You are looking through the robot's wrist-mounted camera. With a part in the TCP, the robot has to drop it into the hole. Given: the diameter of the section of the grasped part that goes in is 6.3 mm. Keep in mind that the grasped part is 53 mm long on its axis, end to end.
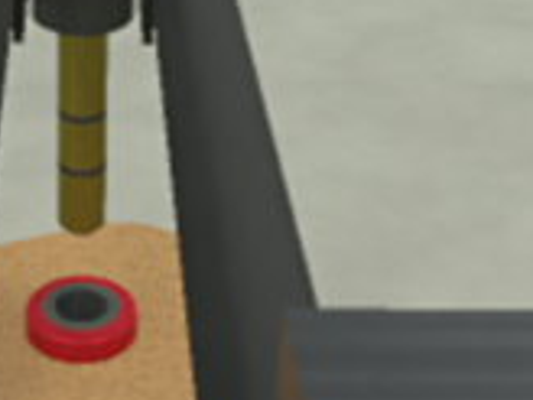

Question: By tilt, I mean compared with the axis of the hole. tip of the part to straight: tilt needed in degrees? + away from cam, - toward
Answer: -4°

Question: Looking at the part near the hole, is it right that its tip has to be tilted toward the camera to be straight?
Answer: Yes

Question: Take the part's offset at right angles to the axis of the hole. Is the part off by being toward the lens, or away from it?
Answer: Away from the lens, 2.7 mm.
